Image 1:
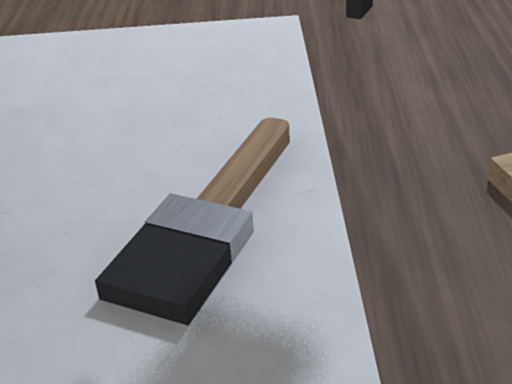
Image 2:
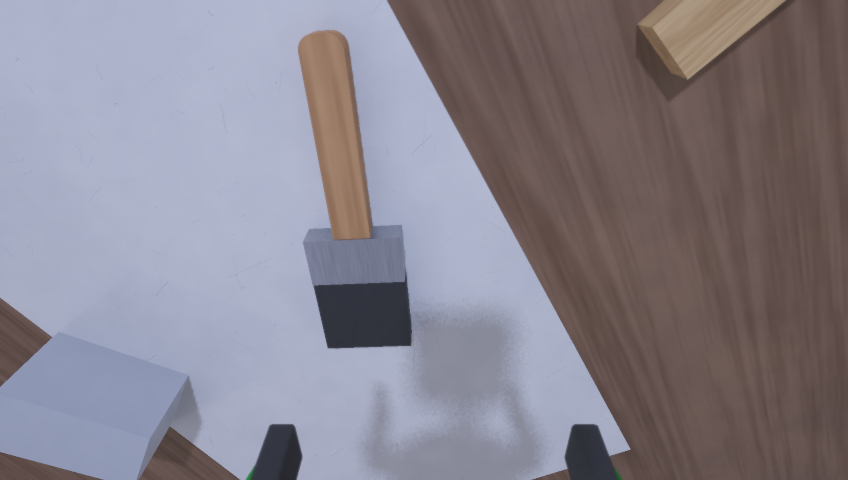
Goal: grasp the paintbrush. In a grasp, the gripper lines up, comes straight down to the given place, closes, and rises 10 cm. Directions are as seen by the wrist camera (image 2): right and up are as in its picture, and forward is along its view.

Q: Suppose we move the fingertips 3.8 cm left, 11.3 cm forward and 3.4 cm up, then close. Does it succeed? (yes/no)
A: yes

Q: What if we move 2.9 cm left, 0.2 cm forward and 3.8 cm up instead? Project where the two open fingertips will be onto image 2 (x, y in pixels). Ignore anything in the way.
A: (189, 293) and (452, 291)

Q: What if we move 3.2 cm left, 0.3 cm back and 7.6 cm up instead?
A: (168, 145) and (442, 142)

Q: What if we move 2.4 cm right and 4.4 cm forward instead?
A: (401, 385) and (595, 385)

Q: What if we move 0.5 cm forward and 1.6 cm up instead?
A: (304, 373) and (561, 372)
